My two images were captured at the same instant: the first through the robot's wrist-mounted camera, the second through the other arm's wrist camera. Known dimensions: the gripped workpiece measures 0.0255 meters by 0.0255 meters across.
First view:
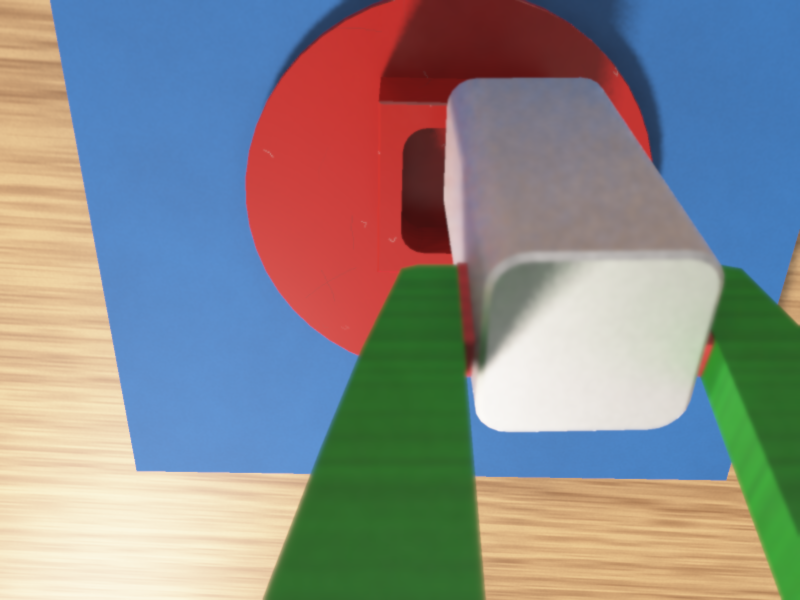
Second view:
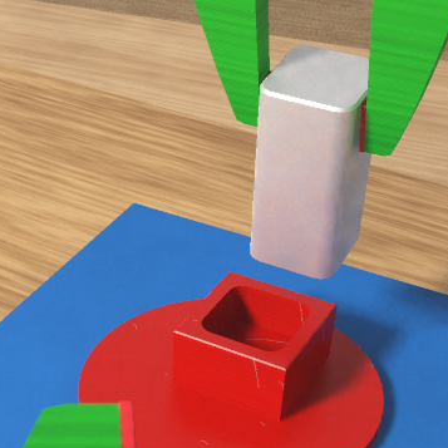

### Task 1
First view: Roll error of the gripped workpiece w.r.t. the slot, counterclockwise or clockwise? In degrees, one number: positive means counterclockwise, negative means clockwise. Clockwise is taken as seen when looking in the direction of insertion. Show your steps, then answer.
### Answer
Across its tip, its midline runs from [449, 152] to [592, 150]
Matched to the slot, that would run from [449, 150] to [592, 152]
So it's rolled about 1° counterclockwise
=> 1

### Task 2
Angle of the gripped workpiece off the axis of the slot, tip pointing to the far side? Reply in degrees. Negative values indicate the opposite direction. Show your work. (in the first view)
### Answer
If it were straight, the gripped workpiece would be seen about 20° from end-on
It's seen about 26° from end-on
Its tail end leans 26 - 20 = 6° to the far side, so its tip points to the near side
=> -6

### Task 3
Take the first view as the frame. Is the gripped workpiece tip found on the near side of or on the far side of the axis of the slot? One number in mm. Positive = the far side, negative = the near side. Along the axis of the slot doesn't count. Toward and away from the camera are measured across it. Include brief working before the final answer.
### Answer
The first view: tip at [521, 151], slot at [468, 194]
The second view: tip at [304, 245], slot at [256, 317]
Let g be the gap along the axis, d the offset away from the first view's camera, and s the offset to the right in the first view
s ≈ 11.3 mm
In the first view it looks -5.0 mm out along the axis: 0.37 g + 0.92 d - 0.09 s = -5.0
In the second view it looks 21.4 mm out along the axis: 0.81 g - 0.59 d - 0.03 s = 21.4
Solving: g = 18.3 mm, d = -11.7 mm
=> -11.7
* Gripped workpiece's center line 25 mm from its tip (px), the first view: [548, 225]
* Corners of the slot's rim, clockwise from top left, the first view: [403, 127], [541, 130], [527, 255], [400, 252]
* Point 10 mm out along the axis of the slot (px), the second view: [258, 289]
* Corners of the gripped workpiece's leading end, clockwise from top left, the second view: [283, 211], [360, 233], [327, 282], [247, 257]
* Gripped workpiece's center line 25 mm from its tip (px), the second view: [312, 172]
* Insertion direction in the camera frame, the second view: [0.04, 0.72, 0.69]
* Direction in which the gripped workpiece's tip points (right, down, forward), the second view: [0.08, 0.65, 0.76]
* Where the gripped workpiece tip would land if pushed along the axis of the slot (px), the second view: [297, 298]
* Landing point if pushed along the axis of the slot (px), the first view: [507, 120]

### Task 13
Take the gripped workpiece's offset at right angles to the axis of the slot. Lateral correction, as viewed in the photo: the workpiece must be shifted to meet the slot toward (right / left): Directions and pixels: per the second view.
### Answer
Left

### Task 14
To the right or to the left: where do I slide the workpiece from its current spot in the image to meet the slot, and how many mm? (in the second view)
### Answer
To the left, 11.6 mm
